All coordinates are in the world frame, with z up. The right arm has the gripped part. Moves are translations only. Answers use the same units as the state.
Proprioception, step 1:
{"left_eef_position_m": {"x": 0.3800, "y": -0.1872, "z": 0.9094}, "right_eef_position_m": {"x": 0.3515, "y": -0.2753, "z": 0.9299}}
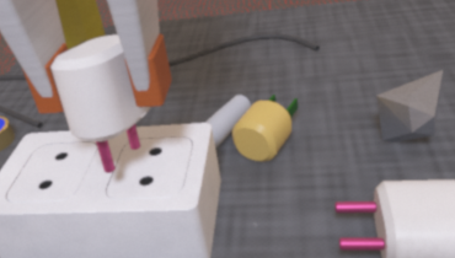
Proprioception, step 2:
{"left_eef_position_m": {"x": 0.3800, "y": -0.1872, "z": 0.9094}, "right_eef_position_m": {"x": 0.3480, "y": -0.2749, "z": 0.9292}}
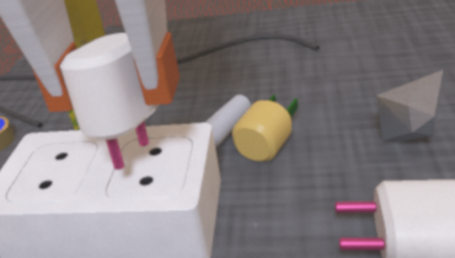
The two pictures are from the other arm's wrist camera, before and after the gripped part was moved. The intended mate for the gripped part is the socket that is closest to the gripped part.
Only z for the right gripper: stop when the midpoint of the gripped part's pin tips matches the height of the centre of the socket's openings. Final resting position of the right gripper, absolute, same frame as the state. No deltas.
{"x": 0.3480, "y": -0.2749, "z": 0.9213}
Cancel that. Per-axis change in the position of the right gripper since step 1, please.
{"x": -0.0035, "y": 0.0004, "z": -0.0007}
